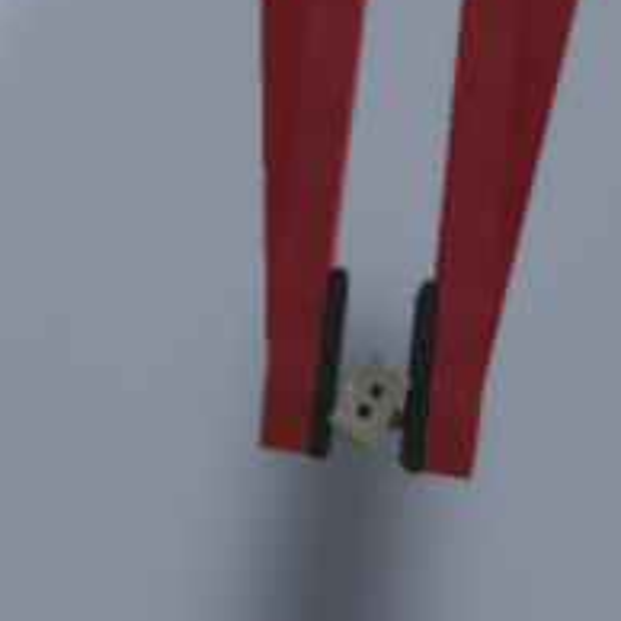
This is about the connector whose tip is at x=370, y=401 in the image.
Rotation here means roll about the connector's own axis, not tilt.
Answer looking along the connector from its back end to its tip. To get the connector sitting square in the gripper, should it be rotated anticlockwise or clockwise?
clockwise
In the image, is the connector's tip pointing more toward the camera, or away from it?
toward
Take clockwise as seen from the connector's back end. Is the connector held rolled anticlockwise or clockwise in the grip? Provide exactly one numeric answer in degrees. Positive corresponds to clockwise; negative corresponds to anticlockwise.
-26
